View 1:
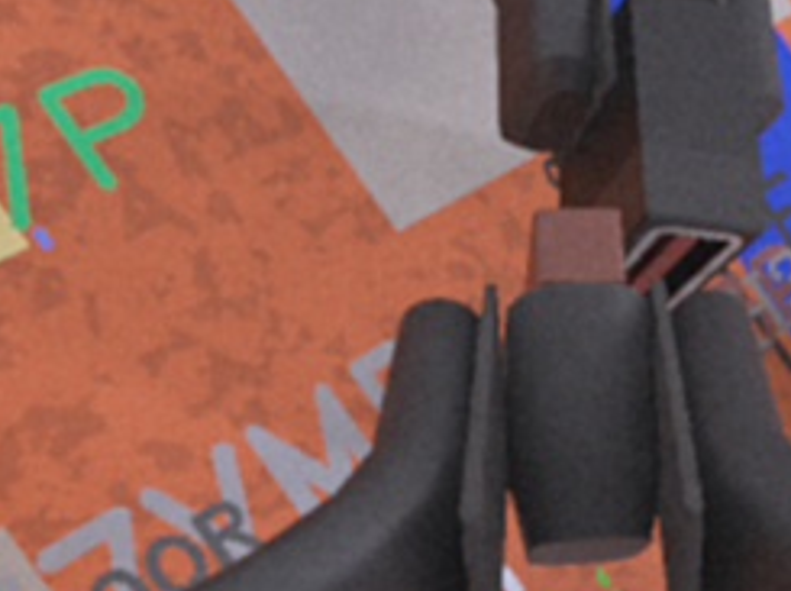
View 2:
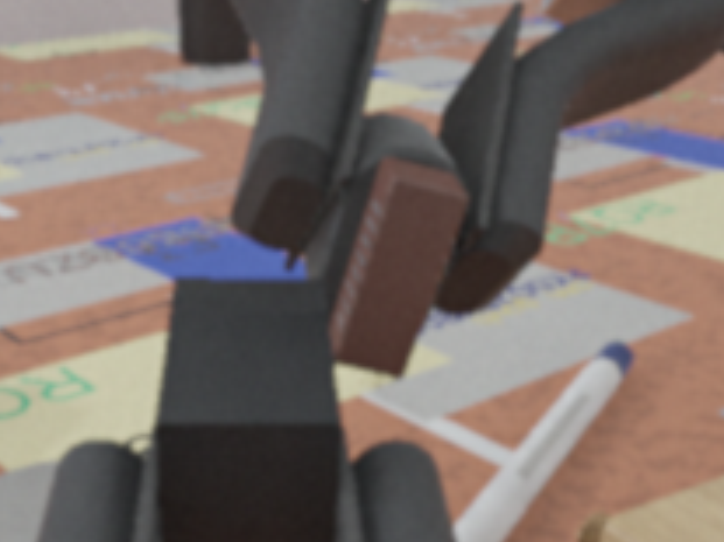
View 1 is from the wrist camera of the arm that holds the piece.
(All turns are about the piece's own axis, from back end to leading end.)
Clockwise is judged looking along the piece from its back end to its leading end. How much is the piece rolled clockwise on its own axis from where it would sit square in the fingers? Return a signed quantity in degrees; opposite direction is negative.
6
